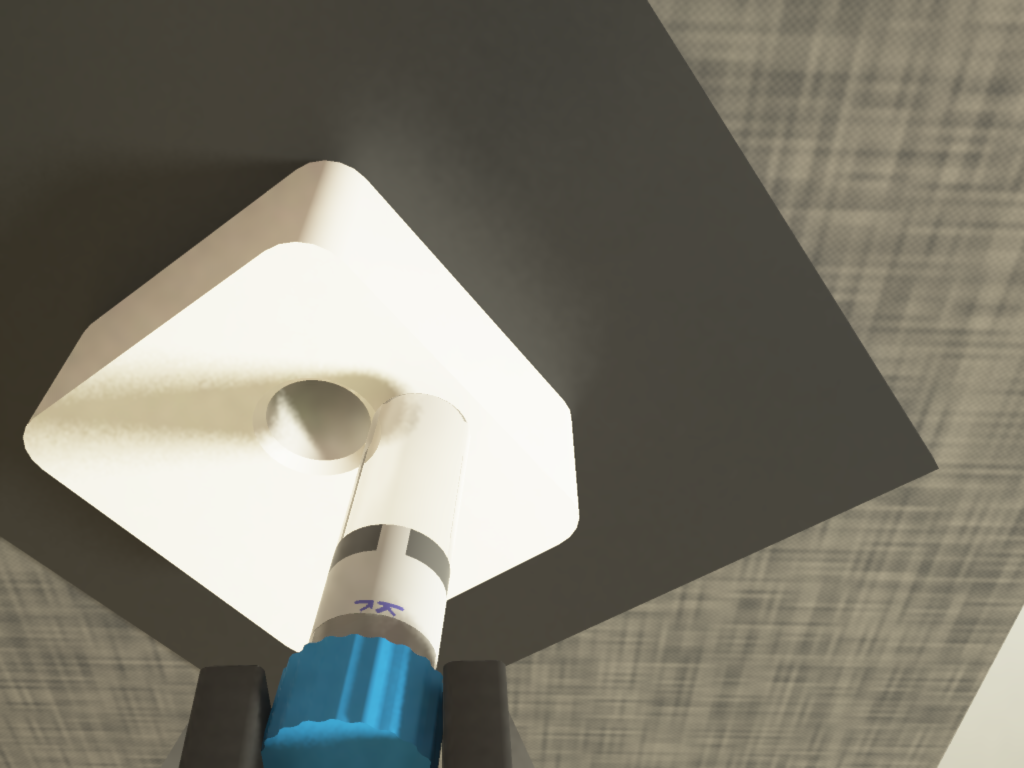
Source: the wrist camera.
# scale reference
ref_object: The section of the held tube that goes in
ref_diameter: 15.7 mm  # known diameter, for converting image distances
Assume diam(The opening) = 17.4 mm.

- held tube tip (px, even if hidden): [421, 428]
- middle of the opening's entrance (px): [317, 428]
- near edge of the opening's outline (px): [322, 387]
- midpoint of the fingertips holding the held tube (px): [358, 709]
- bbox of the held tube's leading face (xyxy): [377, 393, 465, 462]
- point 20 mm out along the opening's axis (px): [296, 514]
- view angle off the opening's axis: 41 deg
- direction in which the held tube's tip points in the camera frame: [0.06, -0.59, 0.81]
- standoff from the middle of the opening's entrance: 5.3 mm
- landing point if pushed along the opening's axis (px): [423, 407]
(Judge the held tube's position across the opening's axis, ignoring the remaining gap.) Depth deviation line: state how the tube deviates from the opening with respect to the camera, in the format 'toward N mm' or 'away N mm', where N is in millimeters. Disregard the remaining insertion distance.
toward 8.2 mm
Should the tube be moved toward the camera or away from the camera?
away from the camera
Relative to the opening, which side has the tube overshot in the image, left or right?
Right
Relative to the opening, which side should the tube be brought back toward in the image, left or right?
Left
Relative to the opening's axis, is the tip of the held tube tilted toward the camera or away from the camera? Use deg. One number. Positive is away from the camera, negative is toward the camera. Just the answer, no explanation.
0
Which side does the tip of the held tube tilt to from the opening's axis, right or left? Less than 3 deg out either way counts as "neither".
right
